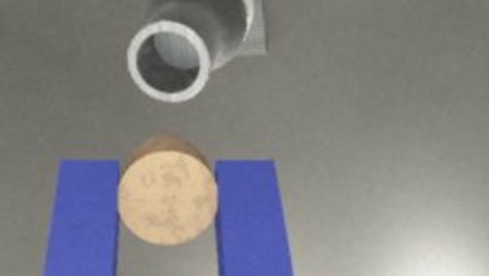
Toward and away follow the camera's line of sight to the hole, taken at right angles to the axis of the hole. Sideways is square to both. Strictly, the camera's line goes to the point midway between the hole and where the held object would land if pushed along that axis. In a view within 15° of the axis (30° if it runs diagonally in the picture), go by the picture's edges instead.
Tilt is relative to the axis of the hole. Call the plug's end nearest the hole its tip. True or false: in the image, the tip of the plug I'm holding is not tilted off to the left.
False
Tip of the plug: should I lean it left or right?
Right.
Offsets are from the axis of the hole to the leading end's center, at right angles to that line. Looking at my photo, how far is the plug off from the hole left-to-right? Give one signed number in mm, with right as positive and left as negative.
+12.8 mm
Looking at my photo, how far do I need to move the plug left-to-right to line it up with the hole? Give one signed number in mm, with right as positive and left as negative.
-12.8 mm
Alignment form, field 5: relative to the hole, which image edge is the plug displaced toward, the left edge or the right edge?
Right edge
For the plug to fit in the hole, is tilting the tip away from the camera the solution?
No
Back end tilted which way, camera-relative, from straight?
Toward the camera.
